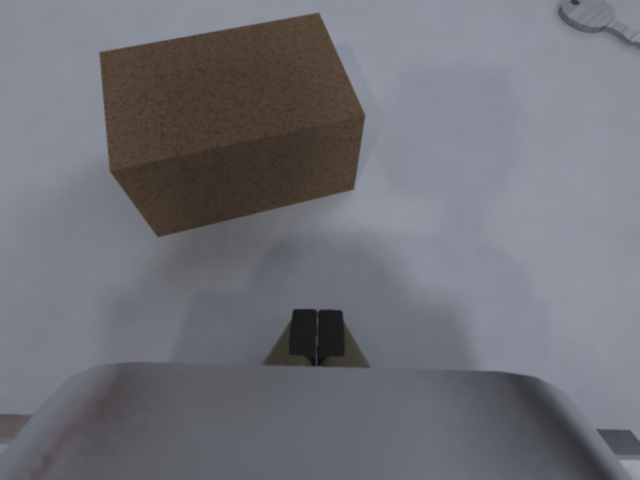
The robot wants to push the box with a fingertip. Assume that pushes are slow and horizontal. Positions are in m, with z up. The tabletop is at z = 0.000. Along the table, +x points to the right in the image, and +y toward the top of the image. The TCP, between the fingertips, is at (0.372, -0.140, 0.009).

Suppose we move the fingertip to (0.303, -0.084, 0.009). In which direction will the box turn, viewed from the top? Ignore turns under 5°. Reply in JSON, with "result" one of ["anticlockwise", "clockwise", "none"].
{"result": "clockwise"}

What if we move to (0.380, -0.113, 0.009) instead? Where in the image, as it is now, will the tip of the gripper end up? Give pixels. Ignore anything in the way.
(346, 236)

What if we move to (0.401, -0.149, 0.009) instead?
(427, 354)
